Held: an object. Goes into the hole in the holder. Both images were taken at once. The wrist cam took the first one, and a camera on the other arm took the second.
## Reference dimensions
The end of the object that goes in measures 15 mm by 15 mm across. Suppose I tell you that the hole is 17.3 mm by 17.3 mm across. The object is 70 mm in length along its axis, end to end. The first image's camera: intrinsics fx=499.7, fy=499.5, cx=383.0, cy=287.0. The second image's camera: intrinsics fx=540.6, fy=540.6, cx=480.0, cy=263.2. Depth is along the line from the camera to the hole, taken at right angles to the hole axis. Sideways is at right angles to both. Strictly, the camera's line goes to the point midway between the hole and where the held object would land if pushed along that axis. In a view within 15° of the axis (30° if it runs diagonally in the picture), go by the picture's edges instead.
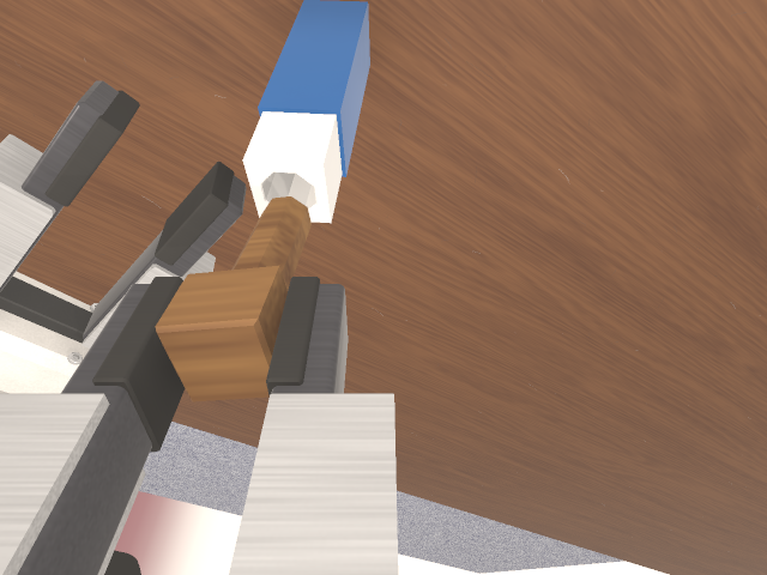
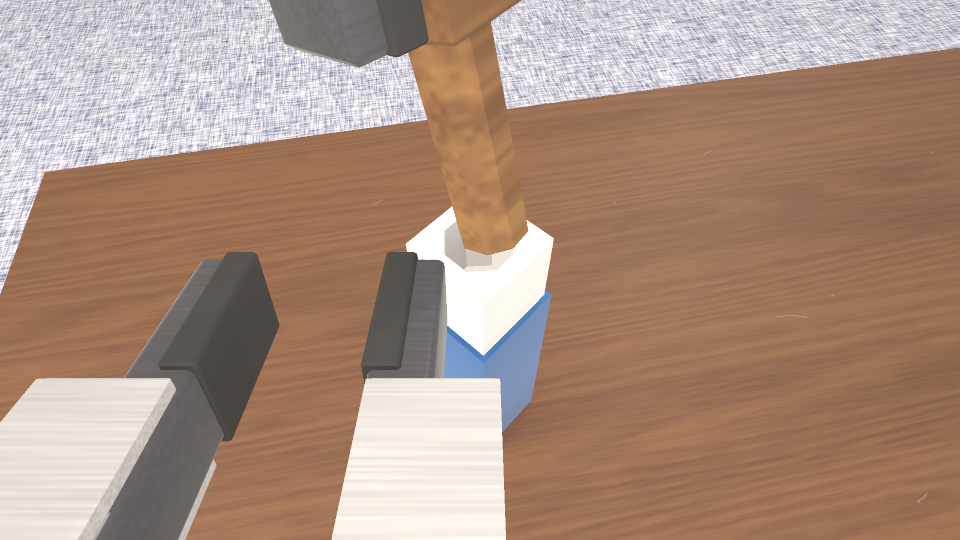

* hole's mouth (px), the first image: [289, 194]
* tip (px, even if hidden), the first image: [288, 216]
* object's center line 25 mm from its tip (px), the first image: [270, 256]
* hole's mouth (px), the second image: [479, 240]
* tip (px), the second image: [494, 234]
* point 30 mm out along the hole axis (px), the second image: [478, 148]
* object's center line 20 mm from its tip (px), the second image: [477, 160]
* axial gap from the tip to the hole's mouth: 6.0 mm
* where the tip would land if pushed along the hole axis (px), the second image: [494, 249]
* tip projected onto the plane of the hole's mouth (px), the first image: [291, 204]
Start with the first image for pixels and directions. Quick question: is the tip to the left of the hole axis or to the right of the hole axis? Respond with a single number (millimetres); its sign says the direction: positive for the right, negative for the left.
1.8
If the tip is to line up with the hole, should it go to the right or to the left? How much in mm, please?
left, 1.8 mm
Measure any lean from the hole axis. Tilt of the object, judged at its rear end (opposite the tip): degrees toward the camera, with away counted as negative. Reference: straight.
17°
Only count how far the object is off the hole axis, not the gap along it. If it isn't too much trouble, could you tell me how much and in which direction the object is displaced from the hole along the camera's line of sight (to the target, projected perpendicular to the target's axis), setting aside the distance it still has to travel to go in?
4.2 mm away from the camera
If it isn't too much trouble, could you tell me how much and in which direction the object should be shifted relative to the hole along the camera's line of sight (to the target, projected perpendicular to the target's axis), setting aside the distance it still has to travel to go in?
4.2 mm toward the camera
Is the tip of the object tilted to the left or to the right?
The tip is tilted to the right.
